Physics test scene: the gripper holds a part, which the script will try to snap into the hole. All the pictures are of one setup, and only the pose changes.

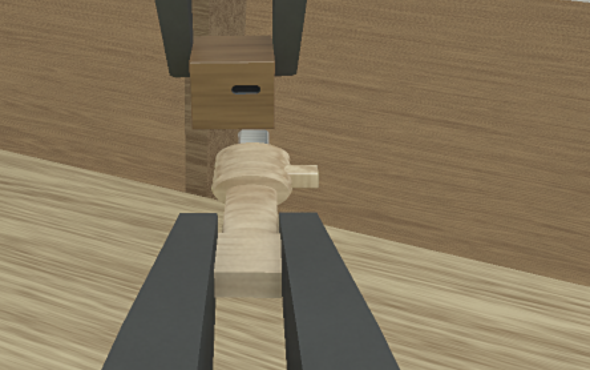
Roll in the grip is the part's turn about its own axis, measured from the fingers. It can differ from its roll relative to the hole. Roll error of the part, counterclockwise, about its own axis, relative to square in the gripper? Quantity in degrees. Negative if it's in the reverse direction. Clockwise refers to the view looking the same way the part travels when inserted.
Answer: 0
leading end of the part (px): (253, 133)
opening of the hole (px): (246, 89)

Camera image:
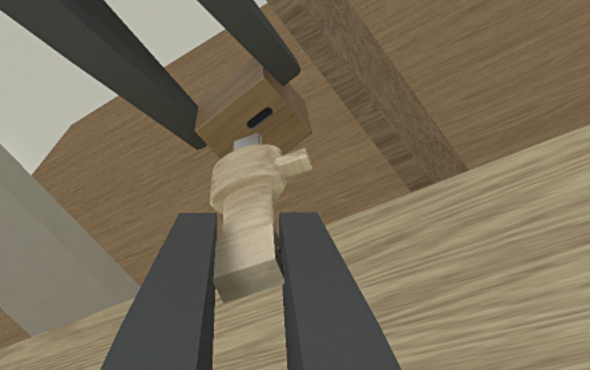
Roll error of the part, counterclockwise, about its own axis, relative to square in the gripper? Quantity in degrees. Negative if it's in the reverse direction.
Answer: +21
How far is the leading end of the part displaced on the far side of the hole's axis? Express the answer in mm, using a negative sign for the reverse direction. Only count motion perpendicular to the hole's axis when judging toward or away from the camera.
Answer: 0.0
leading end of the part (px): (247, 140)
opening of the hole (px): (259, 118)

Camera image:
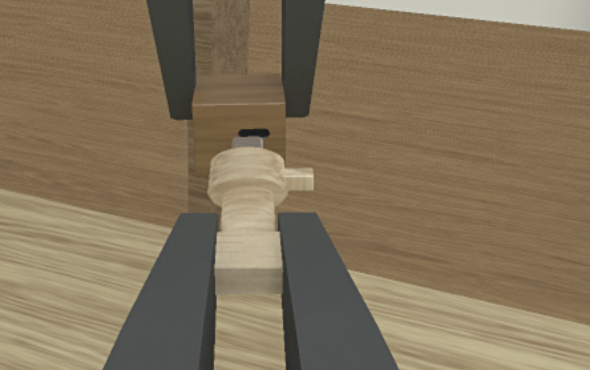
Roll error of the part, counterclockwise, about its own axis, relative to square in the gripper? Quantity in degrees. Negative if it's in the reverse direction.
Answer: 0
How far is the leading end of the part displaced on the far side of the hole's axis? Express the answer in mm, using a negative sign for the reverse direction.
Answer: -1.7
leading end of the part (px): (247, 140)
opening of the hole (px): (254, 133)

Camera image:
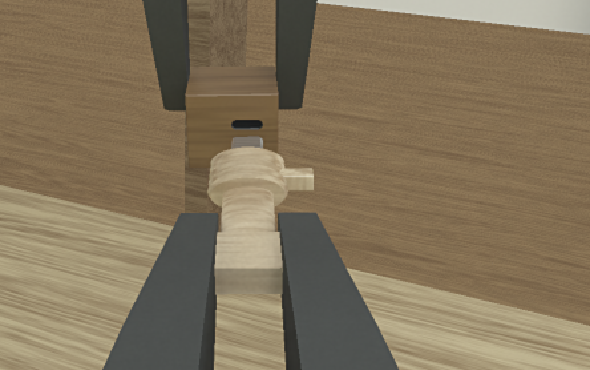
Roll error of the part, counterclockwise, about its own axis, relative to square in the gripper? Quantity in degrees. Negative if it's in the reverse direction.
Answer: 0
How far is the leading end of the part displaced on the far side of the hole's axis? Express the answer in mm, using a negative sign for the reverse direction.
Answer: 0.0
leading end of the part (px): (247, 140)
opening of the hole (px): (247, 124)
